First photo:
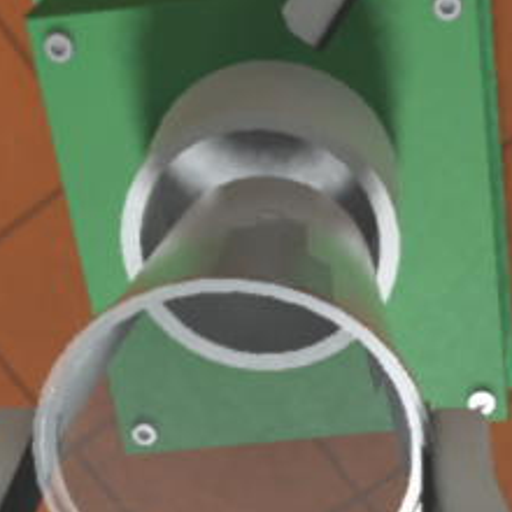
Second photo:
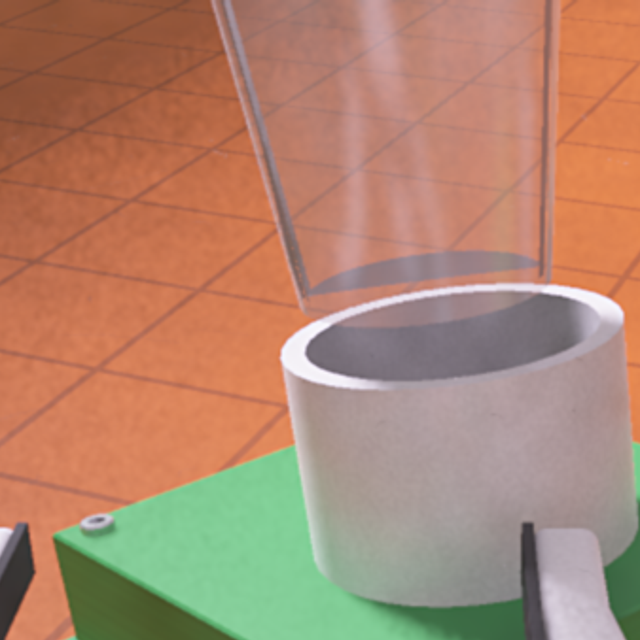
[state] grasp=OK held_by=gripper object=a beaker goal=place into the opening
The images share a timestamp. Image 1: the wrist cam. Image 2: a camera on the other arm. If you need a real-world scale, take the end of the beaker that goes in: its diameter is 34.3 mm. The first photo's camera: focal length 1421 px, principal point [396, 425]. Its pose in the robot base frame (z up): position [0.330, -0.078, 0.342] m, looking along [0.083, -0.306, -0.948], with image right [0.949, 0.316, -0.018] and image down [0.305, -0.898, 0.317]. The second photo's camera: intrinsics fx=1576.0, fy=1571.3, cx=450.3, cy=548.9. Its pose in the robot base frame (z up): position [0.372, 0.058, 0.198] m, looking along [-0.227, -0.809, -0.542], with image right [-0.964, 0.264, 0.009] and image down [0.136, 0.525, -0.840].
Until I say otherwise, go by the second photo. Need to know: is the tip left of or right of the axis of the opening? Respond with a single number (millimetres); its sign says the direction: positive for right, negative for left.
-2.8

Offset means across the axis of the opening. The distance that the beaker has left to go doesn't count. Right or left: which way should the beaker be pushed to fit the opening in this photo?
It should be pushed to the right.

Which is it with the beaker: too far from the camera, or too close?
Too far from the camera, 1.3 mm.

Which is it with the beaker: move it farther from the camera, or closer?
Move it closer to the camera, 1.3 mm.

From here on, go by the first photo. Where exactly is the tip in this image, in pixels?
[268, 274]

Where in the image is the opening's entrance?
[260, 246]

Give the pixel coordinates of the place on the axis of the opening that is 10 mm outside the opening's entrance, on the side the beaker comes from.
[255, 270]

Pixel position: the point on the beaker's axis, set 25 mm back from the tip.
[256, 341]

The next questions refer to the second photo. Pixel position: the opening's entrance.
[451, 332]

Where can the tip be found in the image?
[426, 289]

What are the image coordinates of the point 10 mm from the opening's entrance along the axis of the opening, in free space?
[443, 260]

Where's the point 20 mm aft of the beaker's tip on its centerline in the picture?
[407, 140]

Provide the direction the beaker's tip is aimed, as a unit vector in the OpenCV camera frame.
[0.12, 0.90, 0.41]

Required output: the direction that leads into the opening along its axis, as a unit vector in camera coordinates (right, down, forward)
[0.11, 0.91, 0.41]

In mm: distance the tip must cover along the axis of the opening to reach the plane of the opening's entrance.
6.0 mm

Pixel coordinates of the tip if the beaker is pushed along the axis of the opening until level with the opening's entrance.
[431, 331]

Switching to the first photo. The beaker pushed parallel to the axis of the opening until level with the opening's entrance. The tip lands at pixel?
[271, 260]

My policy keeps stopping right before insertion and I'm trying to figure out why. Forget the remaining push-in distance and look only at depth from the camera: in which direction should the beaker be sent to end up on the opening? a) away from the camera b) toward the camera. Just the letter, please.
b

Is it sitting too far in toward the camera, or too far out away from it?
Too far out away from it
